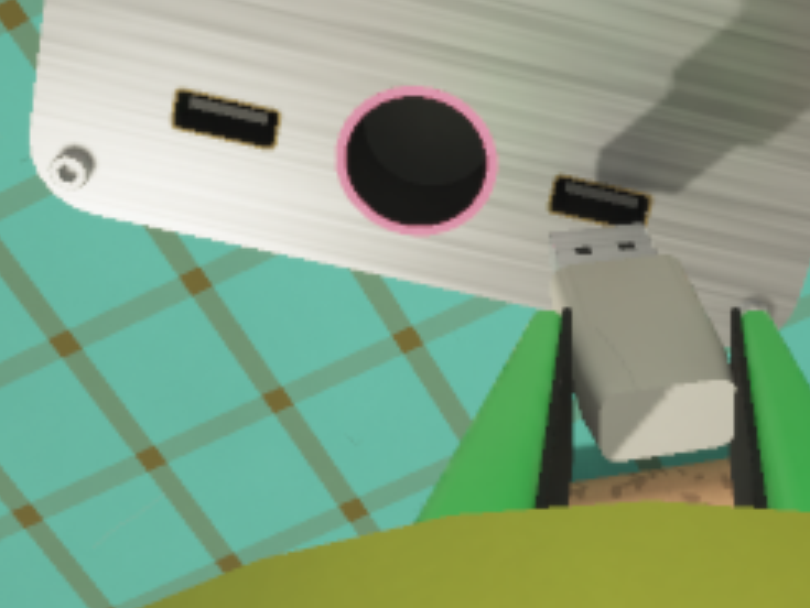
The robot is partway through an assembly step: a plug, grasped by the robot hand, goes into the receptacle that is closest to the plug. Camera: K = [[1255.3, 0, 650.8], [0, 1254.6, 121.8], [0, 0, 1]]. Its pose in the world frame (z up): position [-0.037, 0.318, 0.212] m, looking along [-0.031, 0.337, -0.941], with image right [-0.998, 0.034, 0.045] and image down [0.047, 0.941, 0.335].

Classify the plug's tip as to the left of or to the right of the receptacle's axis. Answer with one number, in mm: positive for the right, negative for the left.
-0.6
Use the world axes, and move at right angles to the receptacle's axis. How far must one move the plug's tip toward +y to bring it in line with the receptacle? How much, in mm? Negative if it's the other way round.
-1.9
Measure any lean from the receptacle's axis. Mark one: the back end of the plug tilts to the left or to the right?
right
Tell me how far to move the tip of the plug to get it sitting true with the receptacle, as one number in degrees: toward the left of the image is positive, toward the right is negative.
-11°
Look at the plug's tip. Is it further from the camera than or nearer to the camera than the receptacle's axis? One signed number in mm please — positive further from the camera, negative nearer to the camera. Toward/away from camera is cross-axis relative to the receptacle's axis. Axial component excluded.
1.9
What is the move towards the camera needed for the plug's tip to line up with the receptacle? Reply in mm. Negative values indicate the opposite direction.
1.9
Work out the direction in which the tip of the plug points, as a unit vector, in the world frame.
[0.19, -0.07, -0.98]
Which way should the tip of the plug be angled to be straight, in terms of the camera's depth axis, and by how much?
Away from the camera, 3°
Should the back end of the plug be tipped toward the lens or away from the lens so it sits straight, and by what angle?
Toward the lens, 3°
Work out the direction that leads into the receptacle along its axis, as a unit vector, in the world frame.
[0.00, 0.00, -1.00]
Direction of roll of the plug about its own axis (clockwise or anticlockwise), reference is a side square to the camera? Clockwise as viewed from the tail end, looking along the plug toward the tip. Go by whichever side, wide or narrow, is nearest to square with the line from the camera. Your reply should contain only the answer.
clockwise
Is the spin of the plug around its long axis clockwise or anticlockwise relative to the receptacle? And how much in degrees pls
anticlockwise, 15 deg
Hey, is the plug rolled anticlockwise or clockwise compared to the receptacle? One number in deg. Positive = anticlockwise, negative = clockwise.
15
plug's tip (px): (596, 242)
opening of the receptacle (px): (600, 203)
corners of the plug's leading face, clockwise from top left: (547, 231), (643, 221), (642, 253), (548, 263)
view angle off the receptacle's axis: 23 deg
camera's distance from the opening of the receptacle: 16.3 cm
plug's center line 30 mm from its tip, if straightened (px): (597, 368)
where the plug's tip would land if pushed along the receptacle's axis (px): (595, 217)
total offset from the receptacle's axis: 2.0 mm
